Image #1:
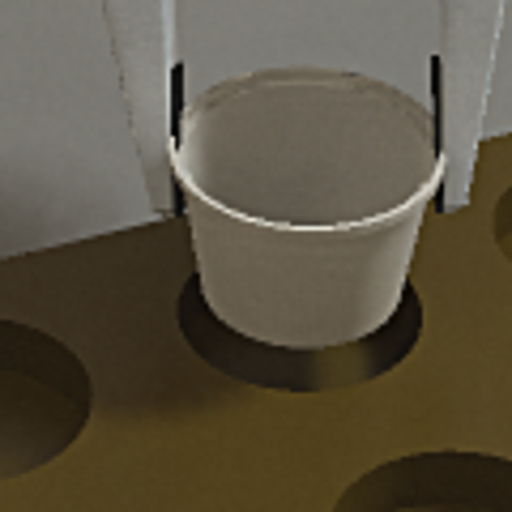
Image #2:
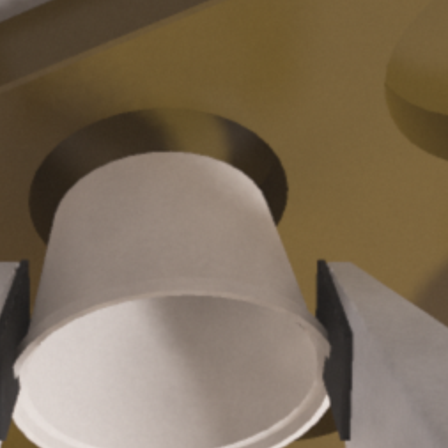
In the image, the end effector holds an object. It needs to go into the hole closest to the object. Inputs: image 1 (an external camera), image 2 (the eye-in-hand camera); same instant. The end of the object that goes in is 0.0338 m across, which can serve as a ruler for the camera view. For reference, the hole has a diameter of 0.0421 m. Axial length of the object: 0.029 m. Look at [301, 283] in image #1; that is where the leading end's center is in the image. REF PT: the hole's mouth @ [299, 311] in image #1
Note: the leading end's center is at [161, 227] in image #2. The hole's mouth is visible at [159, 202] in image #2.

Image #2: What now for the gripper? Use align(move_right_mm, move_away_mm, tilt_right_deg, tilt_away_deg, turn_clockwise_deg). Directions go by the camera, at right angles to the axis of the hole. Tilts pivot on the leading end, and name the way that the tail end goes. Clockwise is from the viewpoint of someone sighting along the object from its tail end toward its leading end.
align(-0.1, 0.6, 0, 0, 0)

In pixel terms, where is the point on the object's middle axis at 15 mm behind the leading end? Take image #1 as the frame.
[303, 213]

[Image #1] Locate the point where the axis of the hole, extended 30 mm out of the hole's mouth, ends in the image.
[305, 171]

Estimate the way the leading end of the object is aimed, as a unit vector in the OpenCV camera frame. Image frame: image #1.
[0.03, 0.80, 0.60]

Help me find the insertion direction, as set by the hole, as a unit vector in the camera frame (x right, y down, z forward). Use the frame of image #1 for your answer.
[0.03, 0.80, 0.60]

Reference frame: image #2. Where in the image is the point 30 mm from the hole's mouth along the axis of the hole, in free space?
[170, 363]

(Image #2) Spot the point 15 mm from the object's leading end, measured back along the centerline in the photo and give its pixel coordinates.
[167, 306]

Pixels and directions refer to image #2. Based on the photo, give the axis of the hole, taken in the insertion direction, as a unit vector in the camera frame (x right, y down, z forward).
[-0.06, -0.64, 0.77]

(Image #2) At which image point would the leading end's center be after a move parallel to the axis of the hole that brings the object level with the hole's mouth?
[159, 200]

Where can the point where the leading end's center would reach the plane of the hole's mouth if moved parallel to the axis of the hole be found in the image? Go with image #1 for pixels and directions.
[300, 308]
